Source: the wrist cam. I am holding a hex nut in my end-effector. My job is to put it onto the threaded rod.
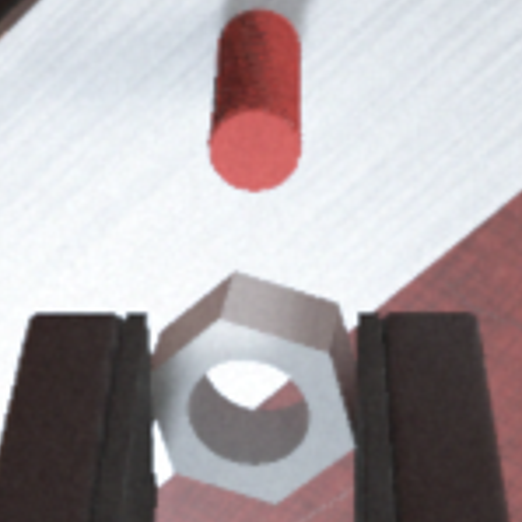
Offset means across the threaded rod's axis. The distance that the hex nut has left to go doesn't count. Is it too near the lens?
No

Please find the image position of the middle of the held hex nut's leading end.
(262, 360)

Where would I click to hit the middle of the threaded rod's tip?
(254, 152)

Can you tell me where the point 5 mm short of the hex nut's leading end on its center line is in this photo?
(254, 391)

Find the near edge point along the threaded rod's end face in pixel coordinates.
(256, 109)

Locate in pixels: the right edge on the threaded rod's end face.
(300, 154)

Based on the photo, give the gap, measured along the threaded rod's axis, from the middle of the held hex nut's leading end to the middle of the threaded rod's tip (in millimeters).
37.9 mm

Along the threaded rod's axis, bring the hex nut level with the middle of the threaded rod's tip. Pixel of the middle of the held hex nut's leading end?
(269, 166)

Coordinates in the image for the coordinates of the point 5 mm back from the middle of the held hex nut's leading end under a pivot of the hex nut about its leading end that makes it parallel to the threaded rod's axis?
(261, 391)

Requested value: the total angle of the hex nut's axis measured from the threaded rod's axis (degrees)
7°
